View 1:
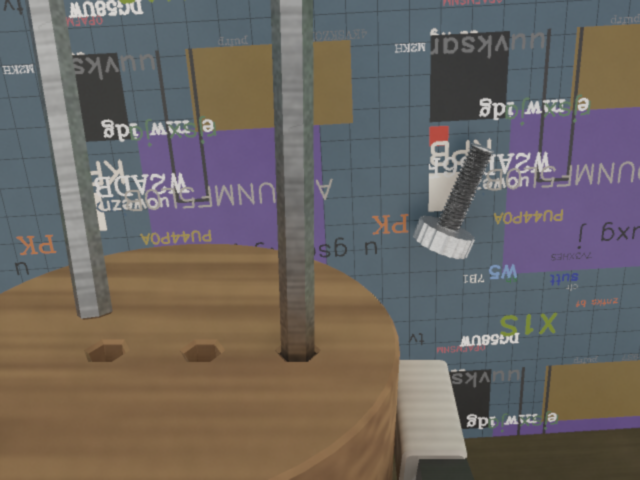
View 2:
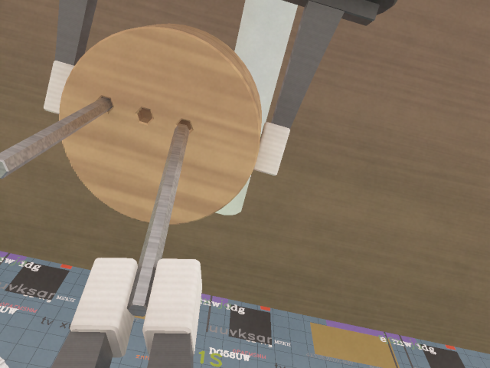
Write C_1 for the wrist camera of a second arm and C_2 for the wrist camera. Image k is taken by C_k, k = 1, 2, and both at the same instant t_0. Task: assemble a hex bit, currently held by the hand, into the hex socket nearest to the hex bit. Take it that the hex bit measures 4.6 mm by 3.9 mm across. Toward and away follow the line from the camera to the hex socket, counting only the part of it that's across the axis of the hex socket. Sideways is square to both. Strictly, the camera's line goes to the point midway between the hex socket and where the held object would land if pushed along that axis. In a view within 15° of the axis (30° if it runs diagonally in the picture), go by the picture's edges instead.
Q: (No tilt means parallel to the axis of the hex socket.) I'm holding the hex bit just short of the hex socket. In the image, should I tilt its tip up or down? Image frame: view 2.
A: Down
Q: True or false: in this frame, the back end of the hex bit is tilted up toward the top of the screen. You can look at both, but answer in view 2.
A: False
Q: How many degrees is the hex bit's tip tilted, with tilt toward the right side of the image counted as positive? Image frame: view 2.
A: -2°
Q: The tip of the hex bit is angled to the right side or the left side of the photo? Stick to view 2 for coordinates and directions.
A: It is angled to the left side.
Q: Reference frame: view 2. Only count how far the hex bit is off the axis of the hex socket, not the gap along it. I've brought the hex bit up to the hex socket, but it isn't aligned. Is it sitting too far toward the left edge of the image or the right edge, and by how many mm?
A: The right edge, 0.6 mm
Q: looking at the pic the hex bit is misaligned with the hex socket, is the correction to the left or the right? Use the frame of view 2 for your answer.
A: to the left
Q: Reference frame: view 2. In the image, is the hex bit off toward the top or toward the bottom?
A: Top
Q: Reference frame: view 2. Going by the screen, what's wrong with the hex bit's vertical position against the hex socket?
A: It's high
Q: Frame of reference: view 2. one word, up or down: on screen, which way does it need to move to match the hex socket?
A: down
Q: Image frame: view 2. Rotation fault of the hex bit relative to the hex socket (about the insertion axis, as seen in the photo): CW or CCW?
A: CCW
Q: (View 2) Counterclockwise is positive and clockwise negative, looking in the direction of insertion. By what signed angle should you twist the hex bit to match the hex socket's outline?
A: -5°
